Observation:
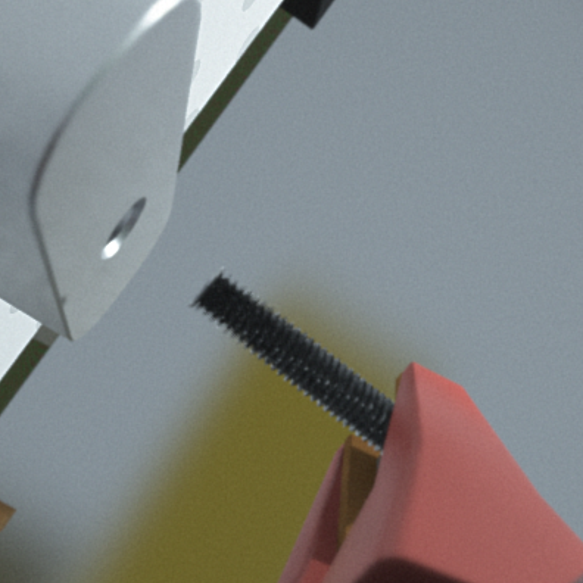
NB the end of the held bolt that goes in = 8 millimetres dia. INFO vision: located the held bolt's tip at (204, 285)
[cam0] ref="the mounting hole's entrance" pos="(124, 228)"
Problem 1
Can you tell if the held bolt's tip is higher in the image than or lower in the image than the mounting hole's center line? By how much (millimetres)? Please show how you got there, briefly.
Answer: Tip at (204, 285), mounting hole at (124, 228)
Gap along the axis ≈ 14.1 mm
Pushed straight in, it lands at (120, 231)
Its miss has a component of 5.0 px down in the image
Scale that way ≈ 6.93 px/mm
Offset = 5.0 / 6.93 = 0.7 mm
Answer: 0.7 mm lower

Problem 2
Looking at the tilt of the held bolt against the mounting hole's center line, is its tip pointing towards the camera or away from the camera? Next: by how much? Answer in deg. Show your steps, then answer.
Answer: If it were straight, the held bolt would be seen about 86° from end-on
It's seen about 89° from end-on
Its tail end leans 89 - 86 = 3° away from the camera, so its tip points towards the camera
Answer: 3° towards
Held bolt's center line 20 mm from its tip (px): (310, 368)
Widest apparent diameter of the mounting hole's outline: 62 px
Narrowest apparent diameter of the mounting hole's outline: 12 px
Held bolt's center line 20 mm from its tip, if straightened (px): (318, 359)
